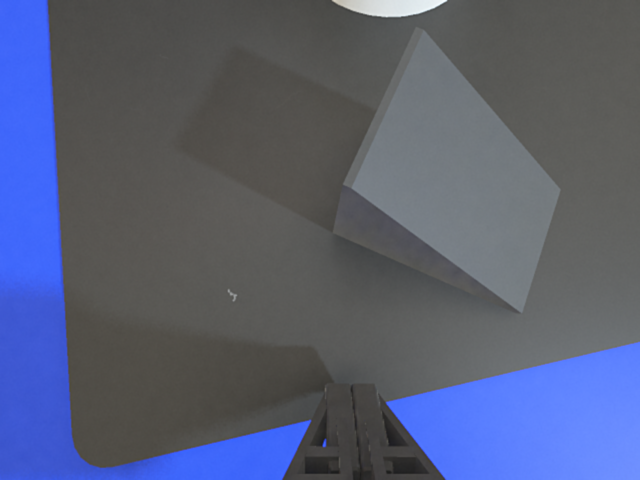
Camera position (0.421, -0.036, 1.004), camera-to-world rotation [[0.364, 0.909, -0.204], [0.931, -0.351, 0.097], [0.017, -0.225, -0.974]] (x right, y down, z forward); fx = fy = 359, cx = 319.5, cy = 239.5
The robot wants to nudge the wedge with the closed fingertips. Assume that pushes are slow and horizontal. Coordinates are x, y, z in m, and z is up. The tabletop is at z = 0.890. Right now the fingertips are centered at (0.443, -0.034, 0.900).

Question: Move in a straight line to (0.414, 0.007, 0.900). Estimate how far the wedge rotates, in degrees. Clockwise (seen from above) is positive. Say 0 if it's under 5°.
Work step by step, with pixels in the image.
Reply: The push goes from (349, 397) to (440, 246).
In the image, it goes mostly up.
The center of mass is at (434, 185). Projected to the push's height, it's at (429, 191).
The push's line passes right of the center of mass.
Pushing up, right of the center of mass, turns it counterclockwise.
Answer: -16
